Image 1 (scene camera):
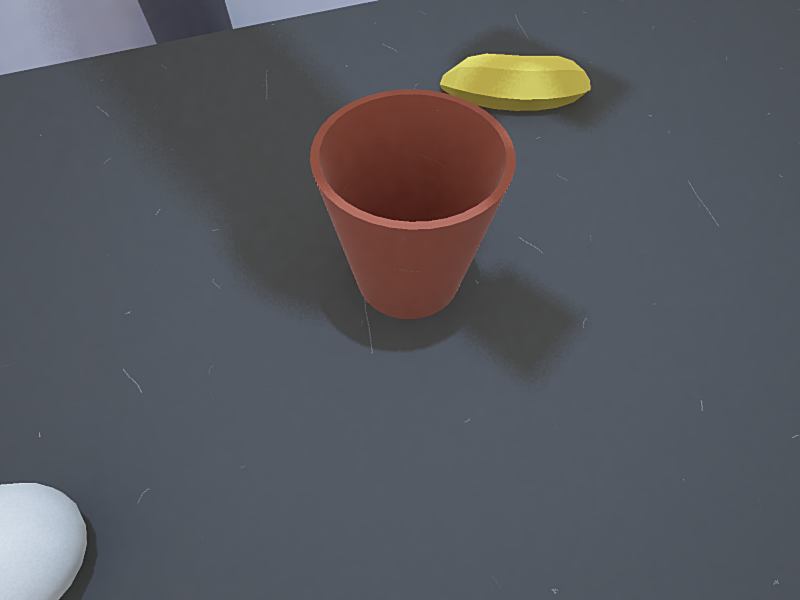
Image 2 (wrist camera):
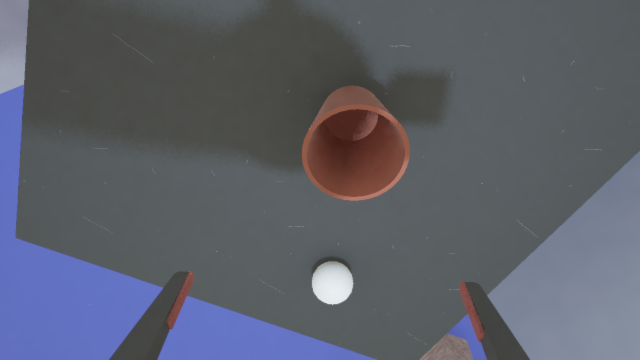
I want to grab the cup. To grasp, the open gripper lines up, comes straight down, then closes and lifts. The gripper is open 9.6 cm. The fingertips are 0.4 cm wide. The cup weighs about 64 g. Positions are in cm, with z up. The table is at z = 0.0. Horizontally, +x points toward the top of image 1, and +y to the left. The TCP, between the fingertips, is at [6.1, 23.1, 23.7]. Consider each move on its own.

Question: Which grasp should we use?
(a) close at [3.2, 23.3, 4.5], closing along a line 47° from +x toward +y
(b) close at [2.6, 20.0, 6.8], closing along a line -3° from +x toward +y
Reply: (a)
